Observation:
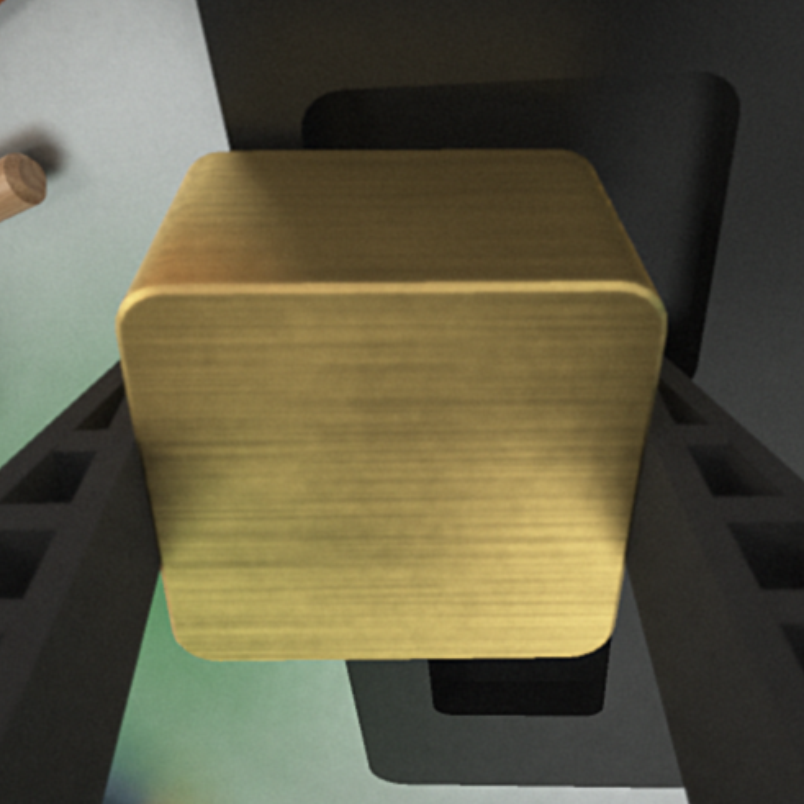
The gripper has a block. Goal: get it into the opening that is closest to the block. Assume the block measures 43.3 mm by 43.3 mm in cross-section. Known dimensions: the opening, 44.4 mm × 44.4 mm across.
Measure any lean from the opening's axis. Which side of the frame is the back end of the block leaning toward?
Right
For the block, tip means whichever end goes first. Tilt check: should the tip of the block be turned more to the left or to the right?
right
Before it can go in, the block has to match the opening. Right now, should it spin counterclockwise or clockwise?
counterclockwise
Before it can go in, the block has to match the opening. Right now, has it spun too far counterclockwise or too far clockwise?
clockwise
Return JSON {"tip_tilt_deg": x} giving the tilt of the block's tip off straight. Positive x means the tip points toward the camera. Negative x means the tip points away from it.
{"tip_tilt_deg": -8}
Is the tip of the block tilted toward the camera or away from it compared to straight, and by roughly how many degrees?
Away from the camera, 8°
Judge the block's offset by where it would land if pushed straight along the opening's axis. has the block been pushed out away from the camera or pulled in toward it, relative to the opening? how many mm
pushed out away from the camera, 6.1 mm
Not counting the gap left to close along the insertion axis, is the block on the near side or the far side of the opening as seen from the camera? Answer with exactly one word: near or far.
far
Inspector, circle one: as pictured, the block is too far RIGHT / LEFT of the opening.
Left
